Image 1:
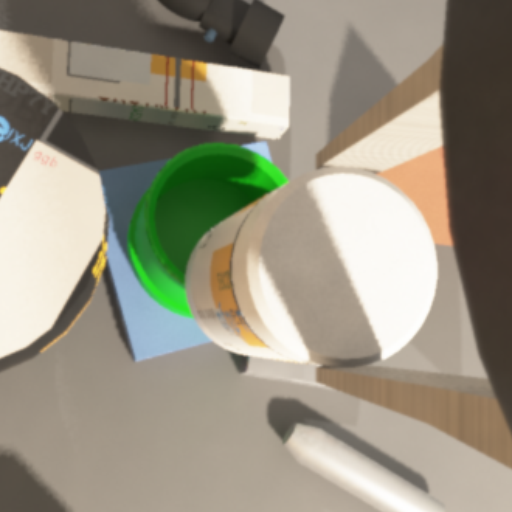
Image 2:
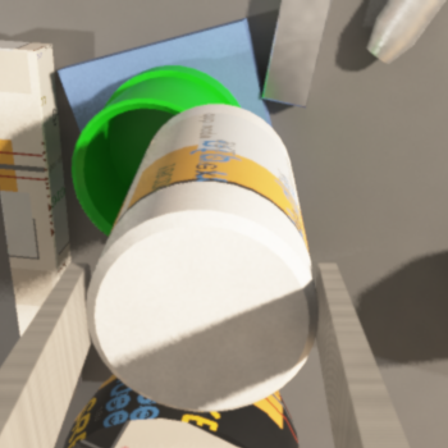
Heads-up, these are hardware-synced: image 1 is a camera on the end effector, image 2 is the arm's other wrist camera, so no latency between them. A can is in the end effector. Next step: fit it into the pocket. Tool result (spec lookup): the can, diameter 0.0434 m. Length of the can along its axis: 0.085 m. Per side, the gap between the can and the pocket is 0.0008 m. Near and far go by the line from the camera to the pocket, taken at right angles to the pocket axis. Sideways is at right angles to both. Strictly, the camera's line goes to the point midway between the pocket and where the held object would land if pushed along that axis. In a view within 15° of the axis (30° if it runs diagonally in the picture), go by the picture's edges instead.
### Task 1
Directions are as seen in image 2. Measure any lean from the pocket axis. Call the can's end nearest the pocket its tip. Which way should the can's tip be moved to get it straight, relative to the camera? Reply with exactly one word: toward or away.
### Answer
toward
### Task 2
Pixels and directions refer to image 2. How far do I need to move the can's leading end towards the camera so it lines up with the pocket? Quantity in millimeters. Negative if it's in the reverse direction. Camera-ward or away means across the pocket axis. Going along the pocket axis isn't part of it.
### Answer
-16.9
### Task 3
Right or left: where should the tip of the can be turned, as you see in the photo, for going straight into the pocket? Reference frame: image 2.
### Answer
right
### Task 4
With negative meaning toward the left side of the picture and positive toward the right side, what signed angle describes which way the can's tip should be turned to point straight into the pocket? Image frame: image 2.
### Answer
+5.0°
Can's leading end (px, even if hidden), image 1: x=254, y=285
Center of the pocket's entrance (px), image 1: x=226, y=219
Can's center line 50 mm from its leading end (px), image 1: x=301, y=276
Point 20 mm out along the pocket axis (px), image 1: x=238, y=204
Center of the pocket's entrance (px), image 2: x=150, y=181
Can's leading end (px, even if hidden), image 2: x=217, y=177
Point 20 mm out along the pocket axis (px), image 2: x=135, y=204
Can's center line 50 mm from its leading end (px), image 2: x=210, y=247
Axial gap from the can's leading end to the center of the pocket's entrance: 11.6 mm
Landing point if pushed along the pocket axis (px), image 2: x=222, y=165
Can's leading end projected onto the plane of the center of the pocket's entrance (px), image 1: x=246, y=290
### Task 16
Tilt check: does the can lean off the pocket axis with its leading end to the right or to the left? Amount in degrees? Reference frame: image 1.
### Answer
Left, 0.9 degrees
